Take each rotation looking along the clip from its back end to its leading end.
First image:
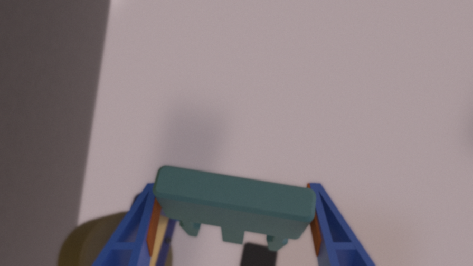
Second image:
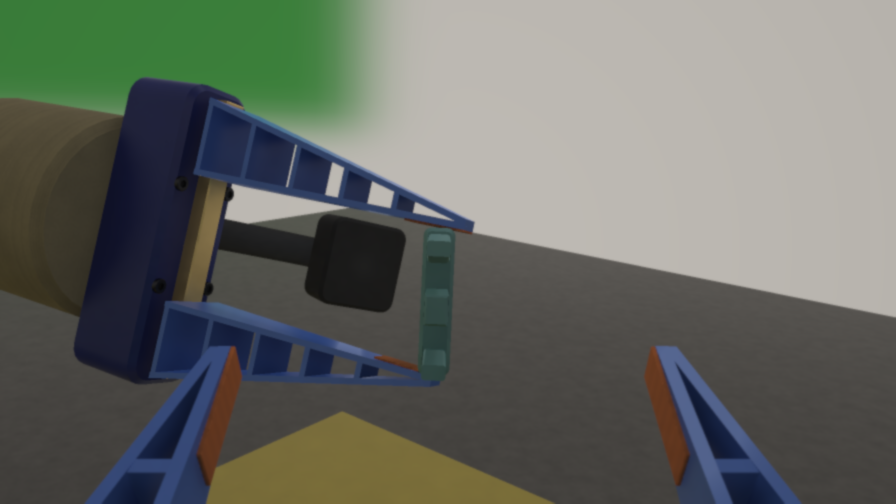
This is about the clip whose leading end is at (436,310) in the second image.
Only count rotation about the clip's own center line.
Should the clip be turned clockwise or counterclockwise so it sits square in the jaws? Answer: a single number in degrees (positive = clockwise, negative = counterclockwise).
-10
